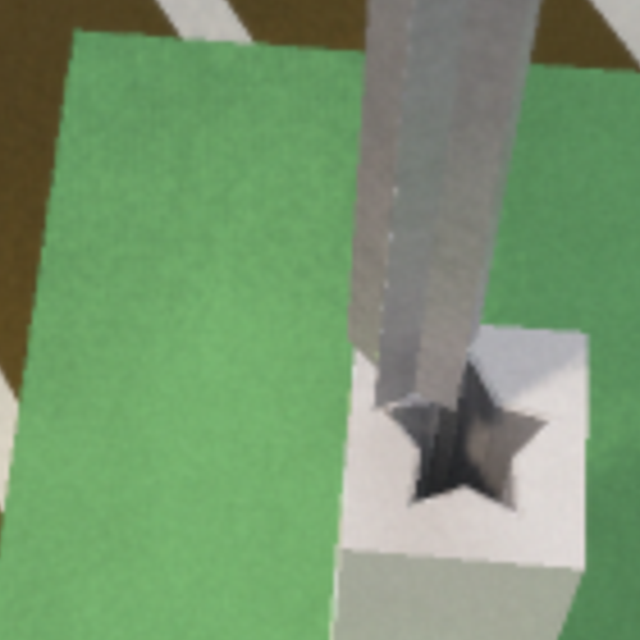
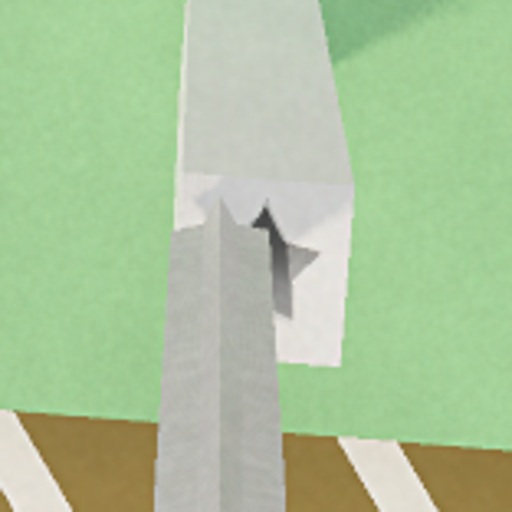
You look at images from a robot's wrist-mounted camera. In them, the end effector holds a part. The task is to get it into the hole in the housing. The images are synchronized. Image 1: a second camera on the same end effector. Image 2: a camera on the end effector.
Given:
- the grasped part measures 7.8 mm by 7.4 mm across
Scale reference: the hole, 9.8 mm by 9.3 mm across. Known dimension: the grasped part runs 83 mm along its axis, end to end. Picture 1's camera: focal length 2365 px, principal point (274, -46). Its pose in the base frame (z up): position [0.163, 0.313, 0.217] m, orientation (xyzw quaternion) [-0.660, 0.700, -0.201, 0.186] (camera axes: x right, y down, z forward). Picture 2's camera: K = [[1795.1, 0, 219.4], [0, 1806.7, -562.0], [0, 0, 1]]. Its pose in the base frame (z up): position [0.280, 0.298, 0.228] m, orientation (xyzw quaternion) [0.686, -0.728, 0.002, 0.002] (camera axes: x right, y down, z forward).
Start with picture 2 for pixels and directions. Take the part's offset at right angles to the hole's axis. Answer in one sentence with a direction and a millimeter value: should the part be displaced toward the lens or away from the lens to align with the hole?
It should be displaced 4 mm away from the lens.
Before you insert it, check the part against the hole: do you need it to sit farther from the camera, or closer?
Farther
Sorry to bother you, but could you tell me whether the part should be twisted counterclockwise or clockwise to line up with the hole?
Clockwise
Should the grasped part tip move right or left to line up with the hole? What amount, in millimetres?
Right, 3 mm
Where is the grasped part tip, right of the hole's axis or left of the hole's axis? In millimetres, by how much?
Left, 3 mm
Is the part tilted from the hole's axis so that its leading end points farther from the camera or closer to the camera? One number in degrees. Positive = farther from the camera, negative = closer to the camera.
0.1
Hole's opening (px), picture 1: (467, 438)
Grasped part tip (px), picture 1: (412, 357)
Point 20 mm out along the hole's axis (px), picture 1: (496, 303)
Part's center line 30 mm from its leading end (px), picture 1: (443, 119)
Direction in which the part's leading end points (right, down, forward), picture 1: [0.00, 0.53, 0.85]
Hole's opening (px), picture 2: (261, 269)
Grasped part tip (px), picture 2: (219, 246)
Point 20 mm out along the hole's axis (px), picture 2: (269, 401)
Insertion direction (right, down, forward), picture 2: [-0.01, 0.00, 1.00]
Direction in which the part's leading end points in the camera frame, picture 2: [0.00, 0.00, 1.00]
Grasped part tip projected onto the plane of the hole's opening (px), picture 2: (219, 225)
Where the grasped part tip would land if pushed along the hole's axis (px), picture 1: (409, 381)
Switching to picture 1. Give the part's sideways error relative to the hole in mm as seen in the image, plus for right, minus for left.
-4 mm
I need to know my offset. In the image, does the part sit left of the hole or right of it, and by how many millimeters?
Left of it, 4 mm
